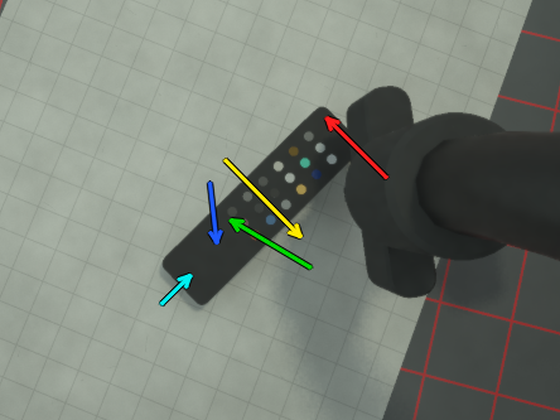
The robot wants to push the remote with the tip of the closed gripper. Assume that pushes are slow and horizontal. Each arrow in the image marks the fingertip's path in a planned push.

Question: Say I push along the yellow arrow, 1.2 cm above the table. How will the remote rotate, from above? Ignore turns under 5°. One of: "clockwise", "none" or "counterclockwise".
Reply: clockwise
